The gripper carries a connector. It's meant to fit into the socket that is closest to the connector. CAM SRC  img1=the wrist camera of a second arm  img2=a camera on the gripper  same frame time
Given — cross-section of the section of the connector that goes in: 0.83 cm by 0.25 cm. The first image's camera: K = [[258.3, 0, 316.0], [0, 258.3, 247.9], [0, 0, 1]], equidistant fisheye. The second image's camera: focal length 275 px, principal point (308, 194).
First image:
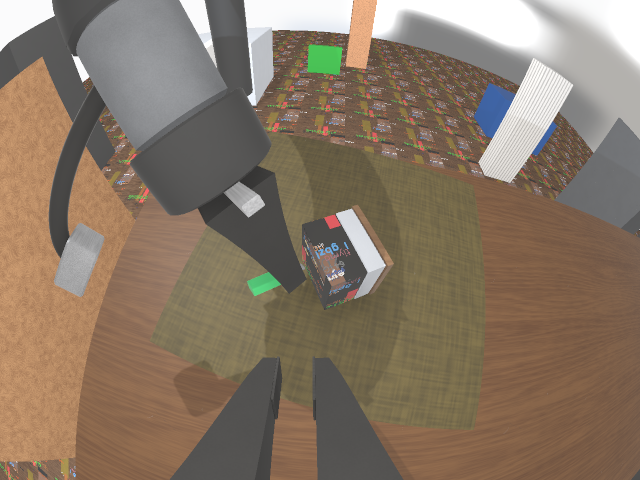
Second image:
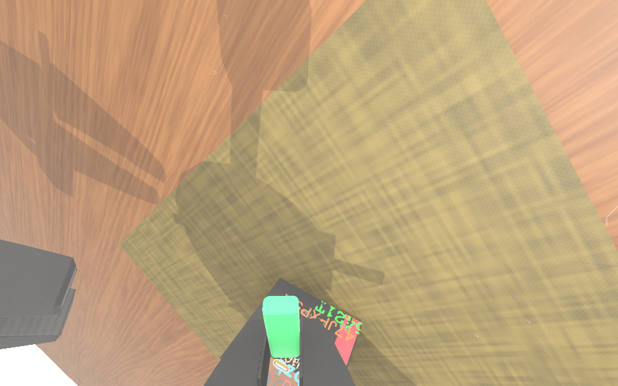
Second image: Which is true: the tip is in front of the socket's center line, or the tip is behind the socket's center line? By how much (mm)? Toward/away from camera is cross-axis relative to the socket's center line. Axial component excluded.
Behind, 0.8 mm
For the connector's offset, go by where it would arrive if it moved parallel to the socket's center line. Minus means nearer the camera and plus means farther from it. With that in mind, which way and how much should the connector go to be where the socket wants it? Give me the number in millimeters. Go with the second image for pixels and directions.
-0.8 mm
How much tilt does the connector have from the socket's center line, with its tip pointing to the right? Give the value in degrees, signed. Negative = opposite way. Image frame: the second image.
10.1
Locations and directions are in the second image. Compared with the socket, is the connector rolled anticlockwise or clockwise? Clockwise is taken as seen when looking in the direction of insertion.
Anticlockwise
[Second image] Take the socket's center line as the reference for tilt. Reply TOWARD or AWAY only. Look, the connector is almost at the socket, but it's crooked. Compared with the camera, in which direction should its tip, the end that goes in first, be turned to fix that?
TOWARD
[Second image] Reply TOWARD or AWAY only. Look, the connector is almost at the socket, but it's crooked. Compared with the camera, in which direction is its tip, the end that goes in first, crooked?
AWAY
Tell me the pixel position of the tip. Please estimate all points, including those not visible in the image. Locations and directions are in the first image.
(302, 266)
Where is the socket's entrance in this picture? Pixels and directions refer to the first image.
(315, 262)
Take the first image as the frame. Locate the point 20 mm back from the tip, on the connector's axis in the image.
(281, 275)
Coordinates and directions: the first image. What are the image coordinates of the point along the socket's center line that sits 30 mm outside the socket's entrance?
(281, 273)
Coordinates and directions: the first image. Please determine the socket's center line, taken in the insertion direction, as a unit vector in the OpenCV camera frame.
[0.92, -0.30, 0.24]
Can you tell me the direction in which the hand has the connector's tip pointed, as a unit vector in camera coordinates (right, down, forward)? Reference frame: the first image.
[0.84, -0.35, 0.42]
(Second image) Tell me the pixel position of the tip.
(286, 355)
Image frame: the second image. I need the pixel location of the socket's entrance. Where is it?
(281, 365)
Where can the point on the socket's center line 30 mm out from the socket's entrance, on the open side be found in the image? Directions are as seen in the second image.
(290, 336)
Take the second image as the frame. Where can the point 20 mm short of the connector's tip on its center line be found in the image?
(284, 336)
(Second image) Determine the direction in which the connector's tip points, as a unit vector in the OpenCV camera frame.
[0.00, 0.78, 0.62]
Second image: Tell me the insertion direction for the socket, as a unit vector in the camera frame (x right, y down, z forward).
[-0.19, 0.80, 0.56]
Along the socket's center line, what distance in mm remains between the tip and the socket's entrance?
10.8 mm
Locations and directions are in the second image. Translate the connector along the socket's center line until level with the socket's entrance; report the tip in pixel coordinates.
(283, 365)
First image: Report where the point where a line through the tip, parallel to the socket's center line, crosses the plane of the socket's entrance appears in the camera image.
(314, 262)
